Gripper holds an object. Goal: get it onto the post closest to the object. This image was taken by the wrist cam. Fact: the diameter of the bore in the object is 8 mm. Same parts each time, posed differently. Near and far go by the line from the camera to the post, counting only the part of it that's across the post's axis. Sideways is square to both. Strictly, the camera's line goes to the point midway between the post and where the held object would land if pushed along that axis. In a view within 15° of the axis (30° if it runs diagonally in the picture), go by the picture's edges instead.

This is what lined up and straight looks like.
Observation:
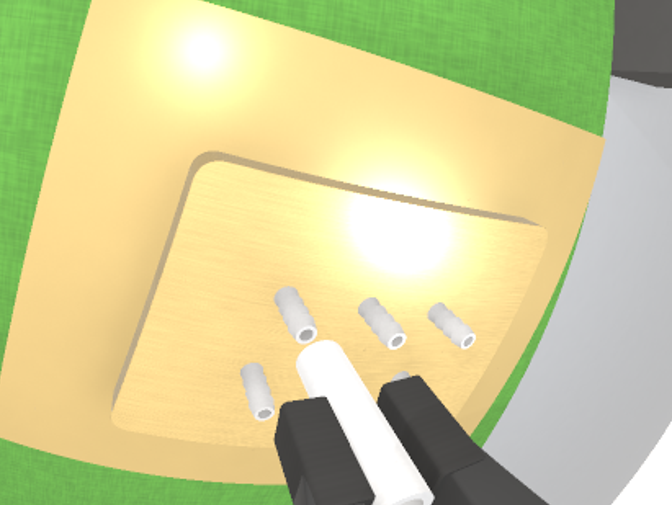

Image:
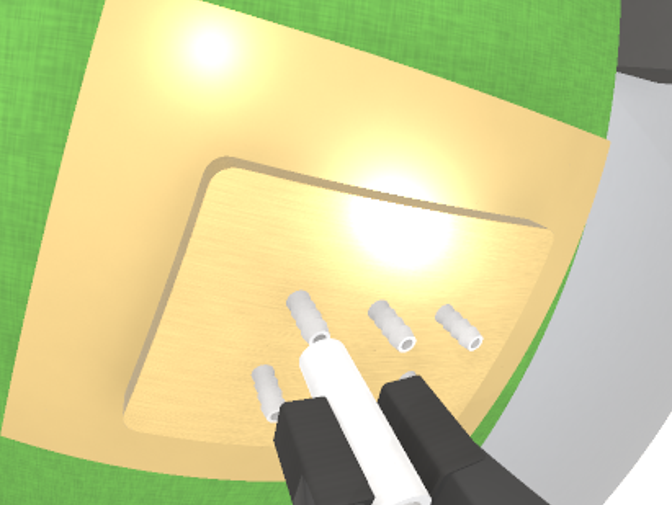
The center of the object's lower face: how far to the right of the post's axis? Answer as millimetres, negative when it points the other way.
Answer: -1
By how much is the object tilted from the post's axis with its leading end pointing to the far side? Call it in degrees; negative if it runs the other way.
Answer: +1
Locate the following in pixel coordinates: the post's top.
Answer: (319, 339)

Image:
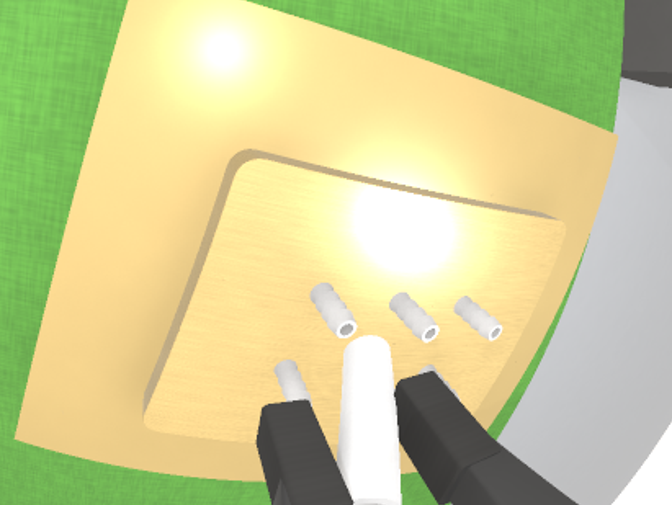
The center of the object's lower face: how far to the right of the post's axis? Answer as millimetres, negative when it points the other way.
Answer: +1
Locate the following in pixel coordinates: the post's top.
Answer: (346, 329)

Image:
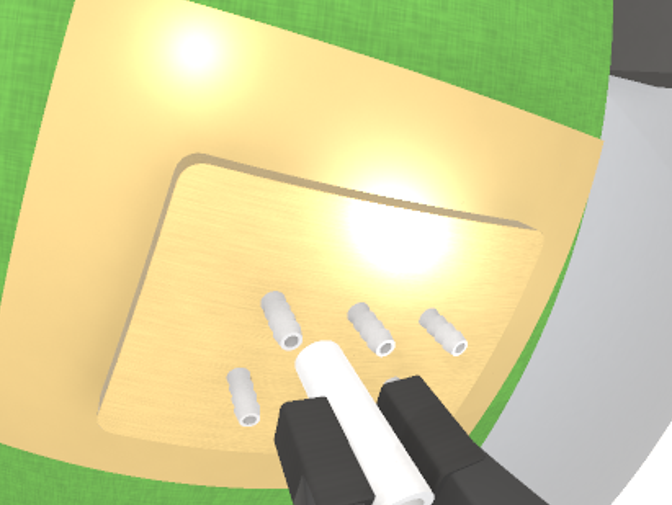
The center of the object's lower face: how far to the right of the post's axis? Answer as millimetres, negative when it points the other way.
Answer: +4
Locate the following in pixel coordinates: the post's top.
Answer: (291, 341)

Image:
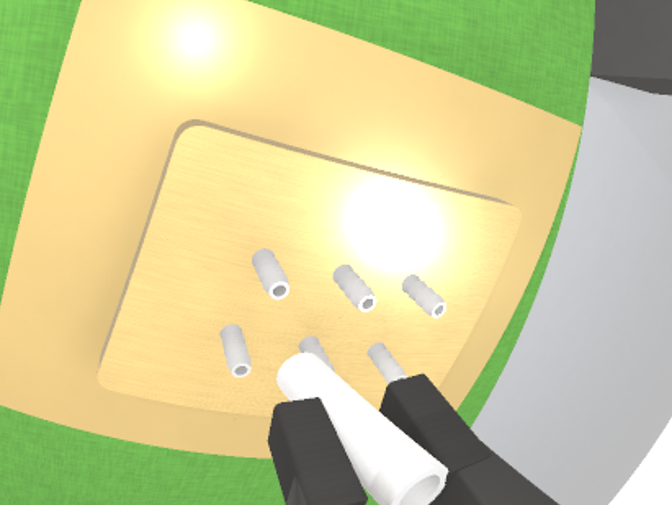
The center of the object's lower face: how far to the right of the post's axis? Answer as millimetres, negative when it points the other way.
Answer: -5
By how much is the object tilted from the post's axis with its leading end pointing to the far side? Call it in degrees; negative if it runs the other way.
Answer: +5
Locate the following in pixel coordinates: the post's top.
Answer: (279, 290)

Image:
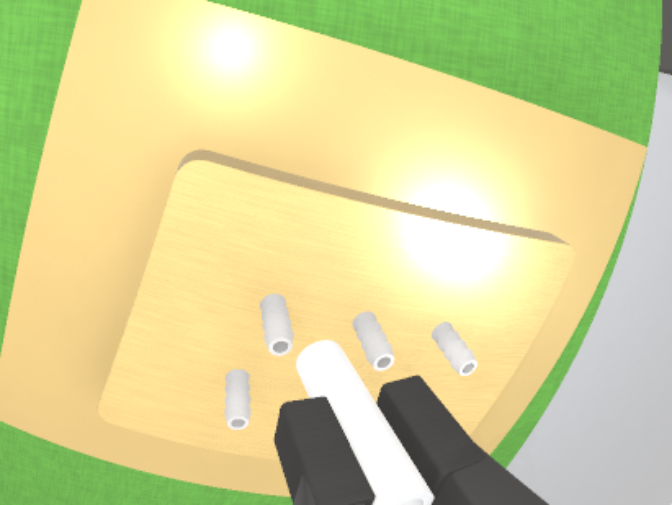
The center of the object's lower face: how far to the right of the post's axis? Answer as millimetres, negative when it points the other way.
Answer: +8
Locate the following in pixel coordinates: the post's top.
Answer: (280, 346)

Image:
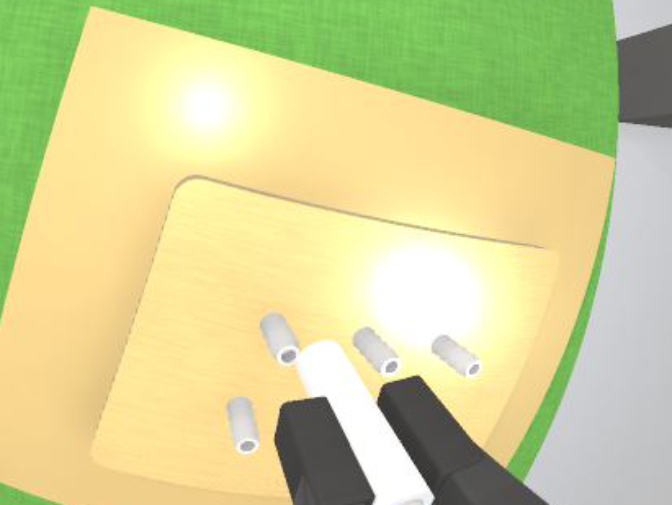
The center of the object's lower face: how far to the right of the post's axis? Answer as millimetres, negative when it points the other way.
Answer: +6
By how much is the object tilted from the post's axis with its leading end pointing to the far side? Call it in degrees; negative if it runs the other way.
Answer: -11
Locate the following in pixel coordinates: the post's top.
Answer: (288, 356)
